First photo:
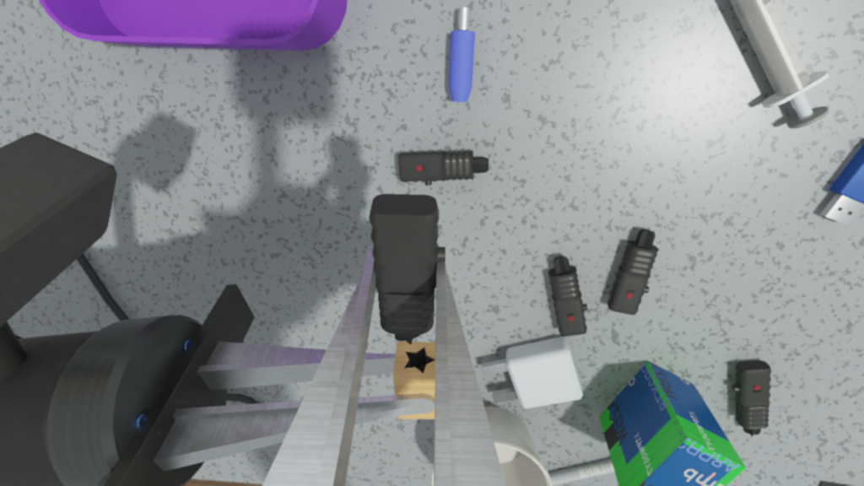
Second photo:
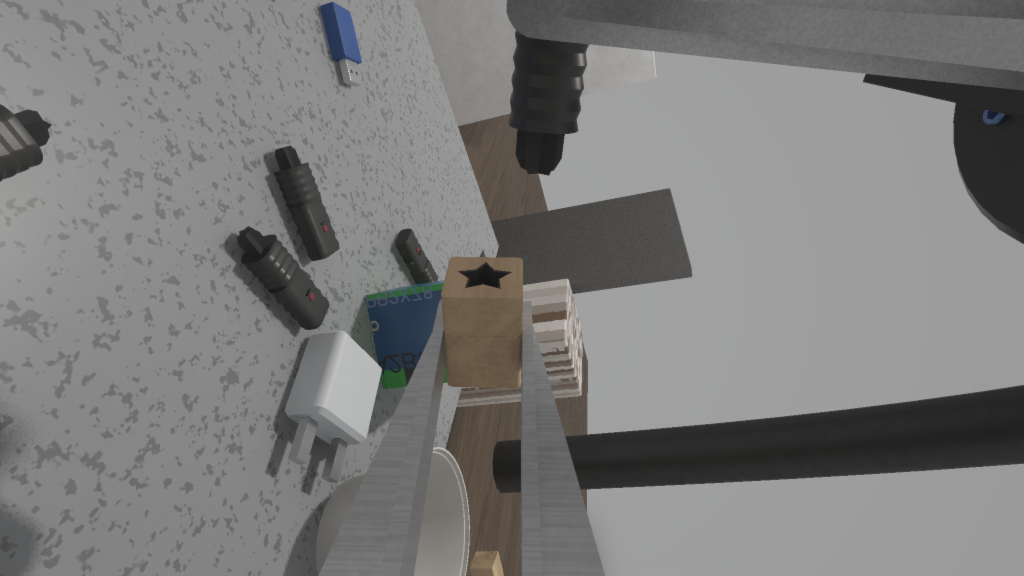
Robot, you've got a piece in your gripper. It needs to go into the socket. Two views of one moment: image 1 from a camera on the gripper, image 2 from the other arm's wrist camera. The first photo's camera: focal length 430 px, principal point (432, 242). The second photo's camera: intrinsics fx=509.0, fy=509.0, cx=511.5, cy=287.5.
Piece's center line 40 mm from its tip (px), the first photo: (405, 234)
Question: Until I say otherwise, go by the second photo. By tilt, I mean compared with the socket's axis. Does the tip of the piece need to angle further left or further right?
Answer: Further right
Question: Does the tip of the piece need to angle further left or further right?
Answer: Further right
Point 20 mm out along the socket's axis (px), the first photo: (416, 320)
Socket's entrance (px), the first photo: (418, 359)
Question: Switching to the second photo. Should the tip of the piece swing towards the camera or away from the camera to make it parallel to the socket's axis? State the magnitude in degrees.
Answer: Away, 2.3°
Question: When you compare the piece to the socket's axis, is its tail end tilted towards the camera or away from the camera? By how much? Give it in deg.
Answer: Away, 2.3°
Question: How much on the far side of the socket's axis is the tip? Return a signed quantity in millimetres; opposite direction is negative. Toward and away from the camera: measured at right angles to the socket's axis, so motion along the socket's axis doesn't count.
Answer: -2.1
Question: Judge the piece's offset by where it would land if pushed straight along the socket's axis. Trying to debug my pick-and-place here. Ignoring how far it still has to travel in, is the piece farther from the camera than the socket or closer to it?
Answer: Closer
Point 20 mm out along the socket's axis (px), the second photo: (482, 187)
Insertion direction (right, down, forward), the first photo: [0.02, 0.81, 0.59]
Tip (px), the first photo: (407, 336)
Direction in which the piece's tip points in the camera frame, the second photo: [-0.08, 0.87, 0.49]
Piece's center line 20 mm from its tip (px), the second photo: (549, 53)
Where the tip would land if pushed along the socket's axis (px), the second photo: (533, 281)
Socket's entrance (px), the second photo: (484, 276)
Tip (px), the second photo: (537, 170)
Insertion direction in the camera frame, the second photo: [-0.01, 0.85, 0.52]
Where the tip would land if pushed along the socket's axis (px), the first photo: (411, 384)
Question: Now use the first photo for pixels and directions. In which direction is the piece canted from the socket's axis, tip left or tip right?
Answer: Left
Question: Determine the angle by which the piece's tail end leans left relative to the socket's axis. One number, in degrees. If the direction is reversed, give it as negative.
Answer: -1.9
